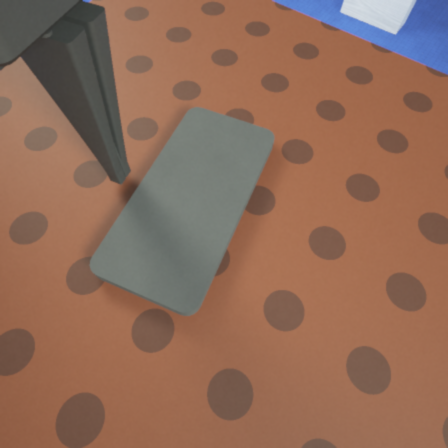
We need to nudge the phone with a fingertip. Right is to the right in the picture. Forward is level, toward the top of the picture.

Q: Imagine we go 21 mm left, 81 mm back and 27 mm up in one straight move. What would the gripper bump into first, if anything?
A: Nothing
